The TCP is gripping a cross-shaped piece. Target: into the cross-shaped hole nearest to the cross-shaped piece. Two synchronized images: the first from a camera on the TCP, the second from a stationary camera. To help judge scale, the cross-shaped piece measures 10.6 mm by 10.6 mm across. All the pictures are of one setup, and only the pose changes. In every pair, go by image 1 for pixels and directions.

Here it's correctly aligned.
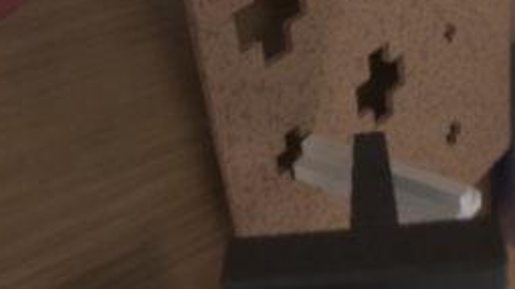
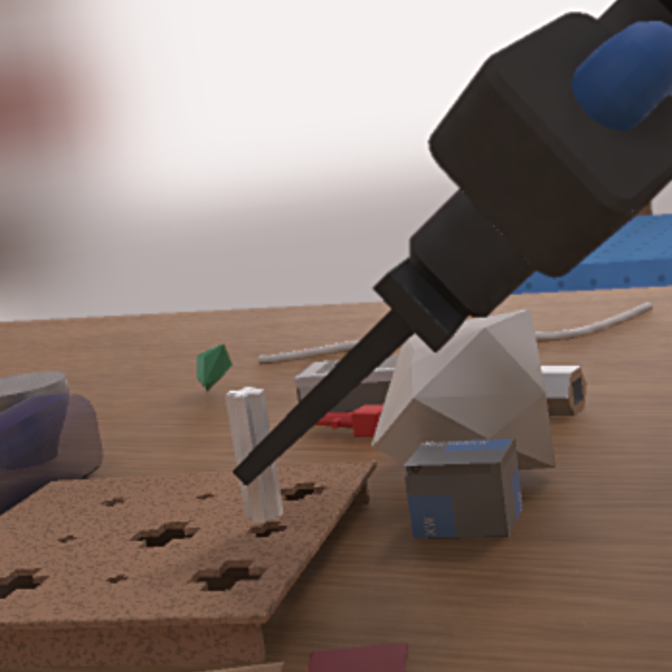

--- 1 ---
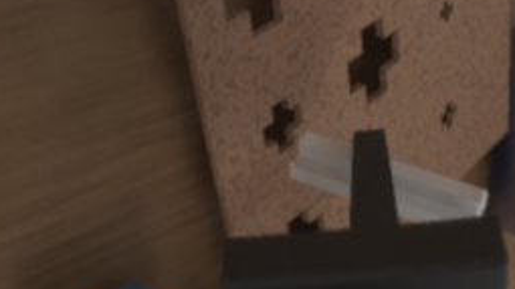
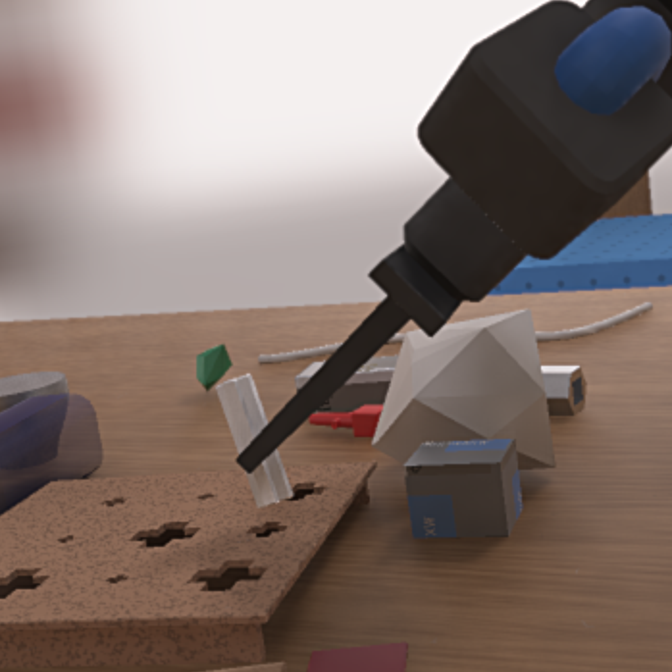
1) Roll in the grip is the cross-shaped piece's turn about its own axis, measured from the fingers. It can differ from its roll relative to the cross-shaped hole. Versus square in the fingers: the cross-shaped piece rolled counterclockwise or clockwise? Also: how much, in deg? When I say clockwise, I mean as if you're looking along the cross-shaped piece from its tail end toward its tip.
counterclockwise, 6°
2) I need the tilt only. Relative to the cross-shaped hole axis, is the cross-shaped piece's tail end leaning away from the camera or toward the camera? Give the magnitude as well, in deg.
away, 19°
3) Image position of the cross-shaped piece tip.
[300, 154]

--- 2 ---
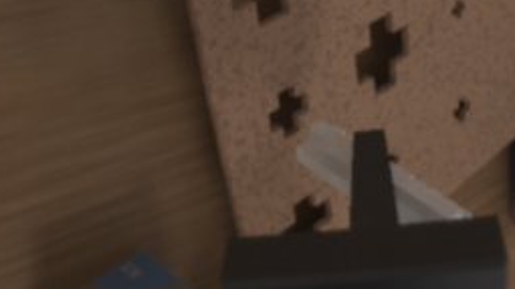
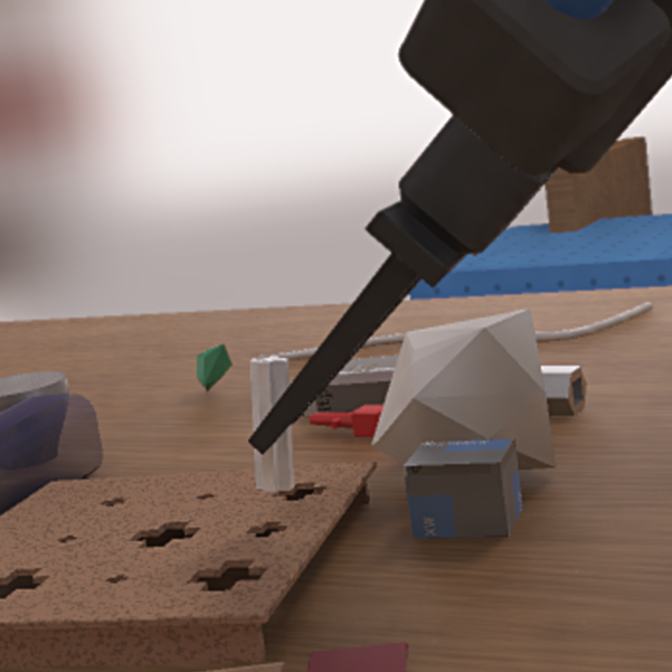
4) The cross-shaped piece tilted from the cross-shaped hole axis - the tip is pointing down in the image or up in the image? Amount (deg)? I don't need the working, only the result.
up, 8°
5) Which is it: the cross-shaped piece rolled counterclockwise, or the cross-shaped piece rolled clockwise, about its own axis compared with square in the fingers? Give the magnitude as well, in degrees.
0°
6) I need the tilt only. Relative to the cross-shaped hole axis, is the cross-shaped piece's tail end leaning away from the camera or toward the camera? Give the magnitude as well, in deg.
away, 3°
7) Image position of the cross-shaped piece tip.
[314, 141]

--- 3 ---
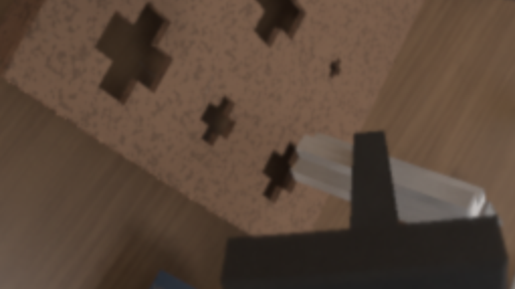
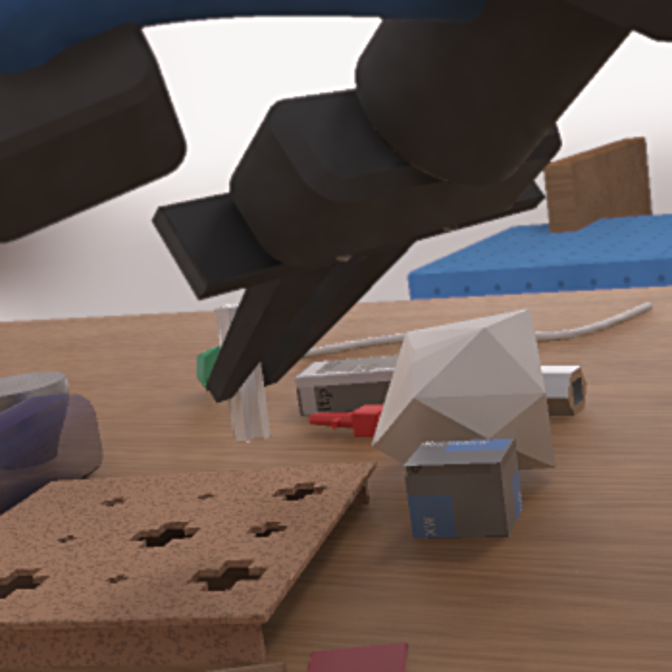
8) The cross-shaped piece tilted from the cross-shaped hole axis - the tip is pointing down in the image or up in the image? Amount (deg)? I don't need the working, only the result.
0°
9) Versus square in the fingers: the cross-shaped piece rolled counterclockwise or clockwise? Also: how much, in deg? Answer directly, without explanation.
counterclockwise, 20°
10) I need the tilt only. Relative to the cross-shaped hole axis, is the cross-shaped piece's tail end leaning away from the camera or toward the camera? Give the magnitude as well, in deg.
away, 7°
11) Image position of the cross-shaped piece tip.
[303, 155]

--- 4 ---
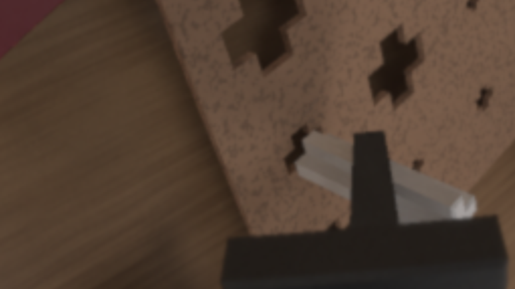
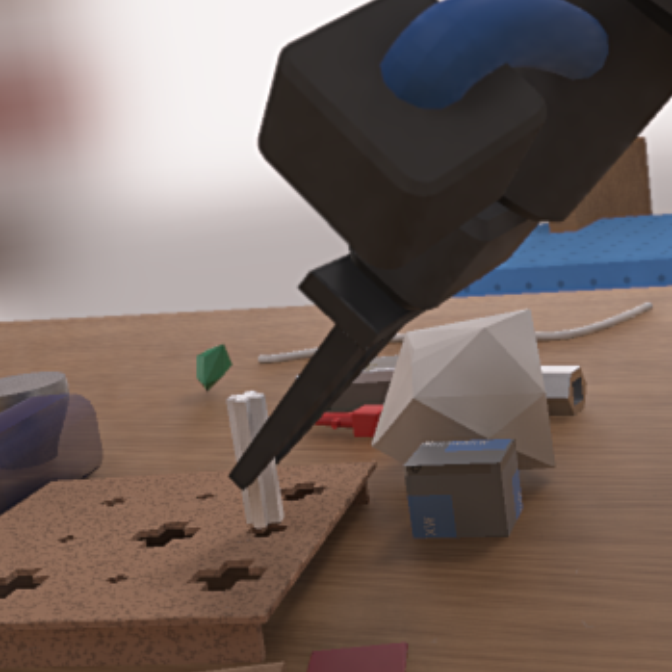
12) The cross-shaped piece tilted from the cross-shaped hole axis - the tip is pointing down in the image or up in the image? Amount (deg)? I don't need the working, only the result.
0°
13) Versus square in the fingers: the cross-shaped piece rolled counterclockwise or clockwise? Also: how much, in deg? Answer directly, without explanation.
counterclockwise, 9°
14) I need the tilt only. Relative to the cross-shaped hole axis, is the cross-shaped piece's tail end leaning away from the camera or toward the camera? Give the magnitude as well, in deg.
0°
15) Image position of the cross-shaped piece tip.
[311, 153]

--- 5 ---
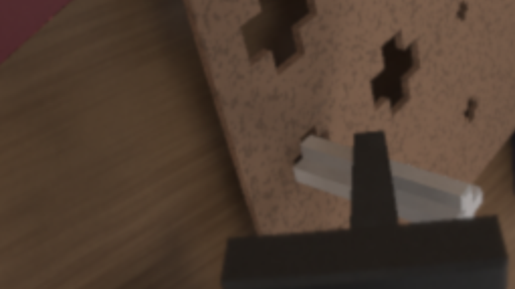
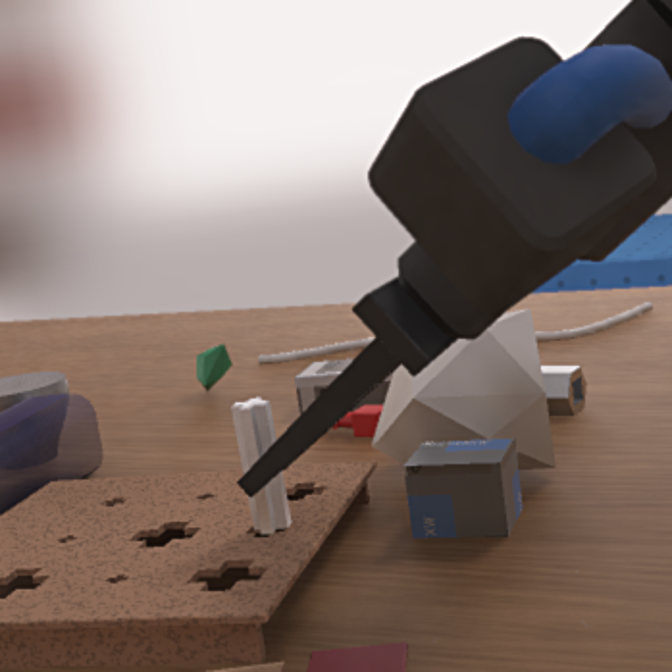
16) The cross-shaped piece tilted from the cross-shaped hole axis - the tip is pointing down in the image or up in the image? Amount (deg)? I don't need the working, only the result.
down, 1°
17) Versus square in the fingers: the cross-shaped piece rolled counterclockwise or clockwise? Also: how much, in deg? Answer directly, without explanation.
counterclockwise, 5°
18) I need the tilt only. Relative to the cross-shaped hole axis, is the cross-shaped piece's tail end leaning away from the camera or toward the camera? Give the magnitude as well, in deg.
0°
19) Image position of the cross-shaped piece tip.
[307, 159]
